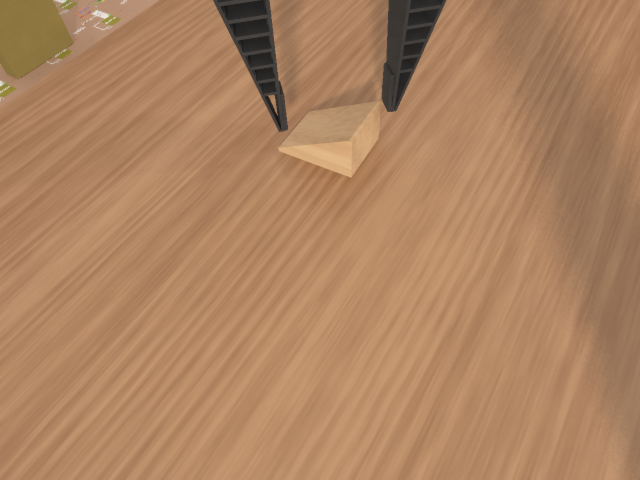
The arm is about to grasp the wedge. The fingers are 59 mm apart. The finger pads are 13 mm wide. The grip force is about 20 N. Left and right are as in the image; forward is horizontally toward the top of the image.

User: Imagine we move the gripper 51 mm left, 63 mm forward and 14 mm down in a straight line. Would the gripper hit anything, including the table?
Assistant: Yes
